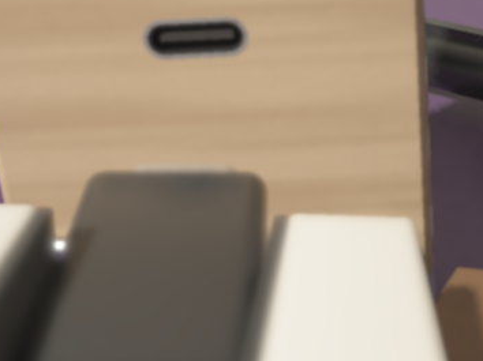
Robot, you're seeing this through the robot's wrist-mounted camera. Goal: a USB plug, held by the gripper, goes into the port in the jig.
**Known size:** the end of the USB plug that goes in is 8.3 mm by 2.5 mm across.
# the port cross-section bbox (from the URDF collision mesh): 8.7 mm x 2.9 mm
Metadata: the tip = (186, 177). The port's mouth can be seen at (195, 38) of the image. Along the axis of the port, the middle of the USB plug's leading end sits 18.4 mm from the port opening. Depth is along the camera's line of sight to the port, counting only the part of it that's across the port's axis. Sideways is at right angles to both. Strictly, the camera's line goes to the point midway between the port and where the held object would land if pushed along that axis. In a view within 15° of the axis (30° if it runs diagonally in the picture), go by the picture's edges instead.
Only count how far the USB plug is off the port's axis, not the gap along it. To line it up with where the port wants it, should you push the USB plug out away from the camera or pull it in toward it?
Pull in
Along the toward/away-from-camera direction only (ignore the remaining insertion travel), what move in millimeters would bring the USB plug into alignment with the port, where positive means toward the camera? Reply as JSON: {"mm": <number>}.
{"mm": 4.9}
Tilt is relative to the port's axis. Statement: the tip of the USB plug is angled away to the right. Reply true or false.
false
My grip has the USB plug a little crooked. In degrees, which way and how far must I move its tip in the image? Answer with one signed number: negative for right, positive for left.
-3°
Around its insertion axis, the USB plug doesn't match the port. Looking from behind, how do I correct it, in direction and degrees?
Counter-clockwise by 5°
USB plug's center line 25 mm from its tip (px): (154, 347)
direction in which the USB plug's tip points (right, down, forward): [-0.10, -0.45, 0.88]
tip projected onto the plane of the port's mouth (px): (212, 98)
